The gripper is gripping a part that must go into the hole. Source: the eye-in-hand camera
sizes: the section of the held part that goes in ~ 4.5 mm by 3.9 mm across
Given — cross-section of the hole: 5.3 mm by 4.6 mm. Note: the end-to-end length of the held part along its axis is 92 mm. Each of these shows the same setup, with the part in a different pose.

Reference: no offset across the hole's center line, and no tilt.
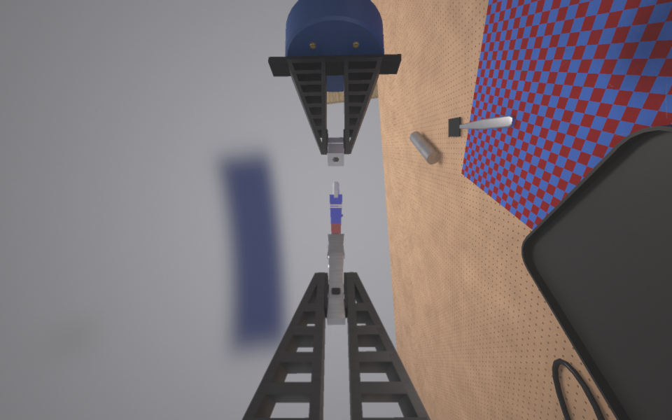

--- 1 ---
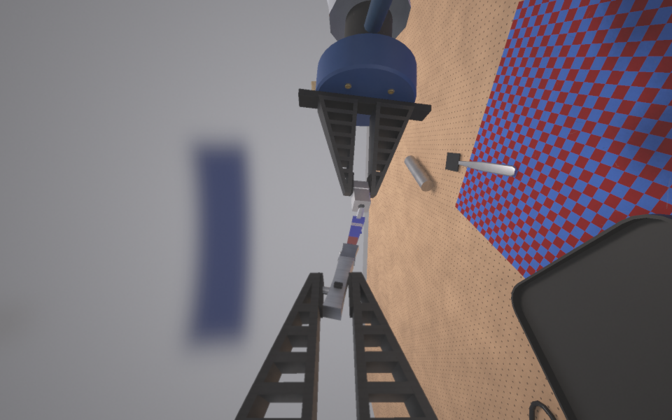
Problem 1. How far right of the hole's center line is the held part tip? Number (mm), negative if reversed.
-0.3
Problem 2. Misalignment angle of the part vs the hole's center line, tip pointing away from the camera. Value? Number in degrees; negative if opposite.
19
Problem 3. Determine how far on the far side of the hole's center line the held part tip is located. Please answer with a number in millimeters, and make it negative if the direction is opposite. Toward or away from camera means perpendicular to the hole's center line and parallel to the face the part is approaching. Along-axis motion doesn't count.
-1.9
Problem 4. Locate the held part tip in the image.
(361, 209)
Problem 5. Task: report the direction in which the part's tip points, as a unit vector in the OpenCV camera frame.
[0.22, -0.47, 0.86]
